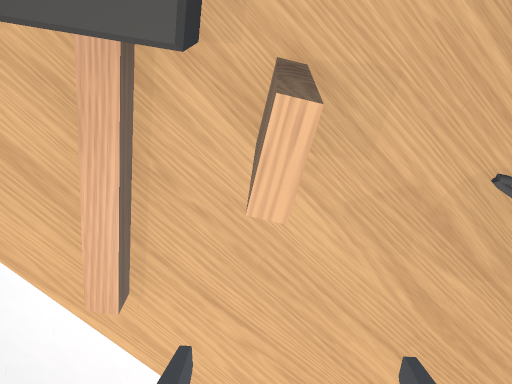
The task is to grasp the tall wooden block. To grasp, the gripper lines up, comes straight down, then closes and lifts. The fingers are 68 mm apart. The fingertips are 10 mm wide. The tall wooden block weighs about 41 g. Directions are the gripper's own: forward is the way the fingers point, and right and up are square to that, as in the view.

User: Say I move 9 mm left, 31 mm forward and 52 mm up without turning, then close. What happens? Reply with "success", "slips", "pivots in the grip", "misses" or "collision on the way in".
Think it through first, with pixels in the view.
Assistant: Open fingertips: (177, 171) and (376, 178)
Their height above the table: 95 mm
Way in: clear.
Between the pads: nothing. They close 9 mm short of it.
Answer: misses

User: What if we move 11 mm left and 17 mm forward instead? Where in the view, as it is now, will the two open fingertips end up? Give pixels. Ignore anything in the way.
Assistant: (170, 317) and (356, 326)

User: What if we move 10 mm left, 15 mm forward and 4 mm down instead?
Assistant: (172, 328) and (358, 337)

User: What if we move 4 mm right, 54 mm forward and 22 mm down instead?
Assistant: (224, 298) and (370, 305)

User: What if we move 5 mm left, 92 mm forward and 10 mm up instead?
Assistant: (214, 201) and (345, 205)
